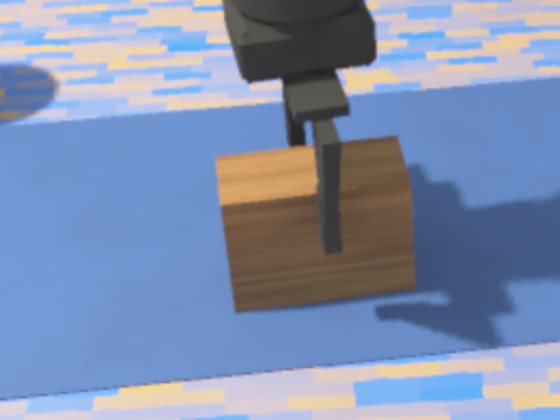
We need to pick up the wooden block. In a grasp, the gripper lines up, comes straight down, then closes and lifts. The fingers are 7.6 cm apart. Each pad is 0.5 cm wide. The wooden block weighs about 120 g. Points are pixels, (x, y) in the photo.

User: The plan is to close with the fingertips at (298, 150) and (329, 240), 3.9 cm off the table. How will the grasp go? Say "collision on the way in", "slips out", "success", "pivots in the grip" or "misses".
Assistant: success
